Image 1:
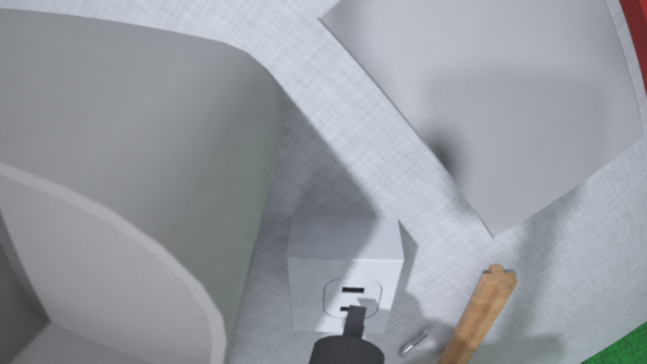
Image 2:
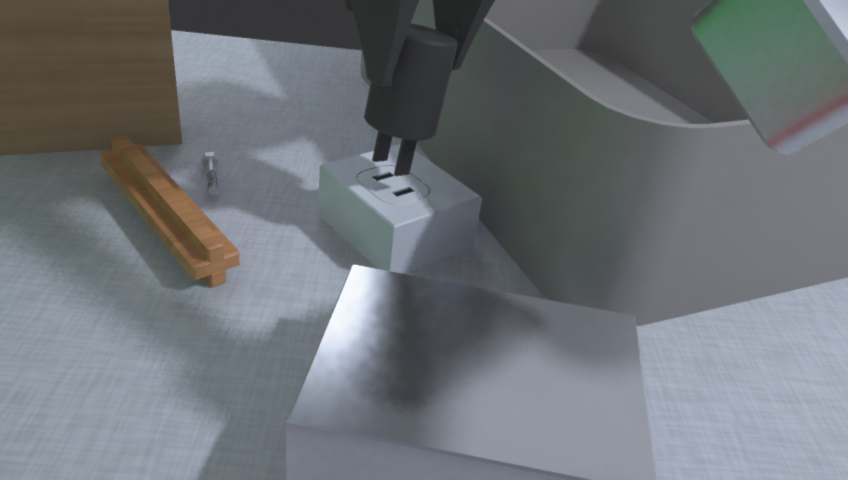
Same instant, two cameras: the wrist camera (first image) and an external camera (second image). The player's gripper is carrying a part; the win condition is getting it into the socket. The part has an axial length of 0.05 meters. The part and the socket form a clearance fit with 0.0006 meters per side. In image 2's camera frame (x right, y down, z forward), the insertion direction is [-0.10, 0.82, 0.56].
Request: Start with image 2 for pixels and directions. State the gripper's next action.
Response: Tilt the part's rear end 7° left and 8° towards the camera, pivoting on its tip. Turn it 3° clockwise, as seen from its rear end. Move the part 1.6 mm right and 1.4 mm away from the camera. Then push it straight in.
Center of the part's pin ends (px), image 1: (357, 315)
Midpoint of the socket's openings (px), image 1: (351, 300)
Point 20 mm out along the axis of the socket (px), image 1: (351, 344)
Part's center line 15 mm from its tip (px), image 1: (349, 350)
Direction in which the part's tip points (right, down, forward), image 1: [0.23, -0.58, 0.78]
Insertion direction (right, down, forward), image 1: [0.05, -0.57, 0.82]
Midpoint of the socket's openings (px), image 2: (393, 183)
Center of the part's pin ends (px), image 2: (390, 168)
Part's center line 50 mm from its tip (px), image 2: (420, 31)
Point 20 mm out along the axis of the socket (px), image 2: (397, 135)
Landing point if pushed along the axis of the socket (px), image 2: (388, 185)
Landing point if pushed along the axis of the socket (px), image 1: (357, 300)
